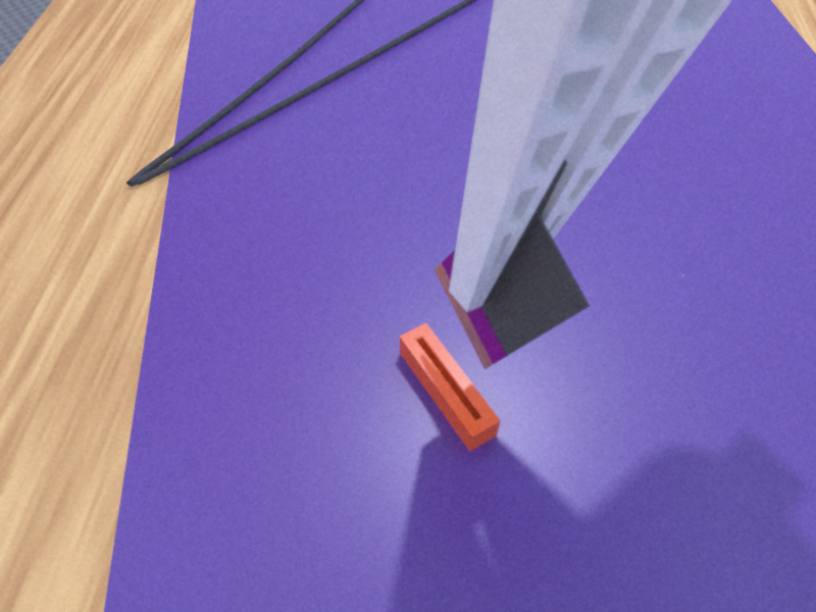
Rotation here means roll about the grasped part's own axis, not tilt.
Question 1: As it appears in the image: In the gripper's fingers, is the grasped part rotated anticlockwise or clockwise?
Clockwise
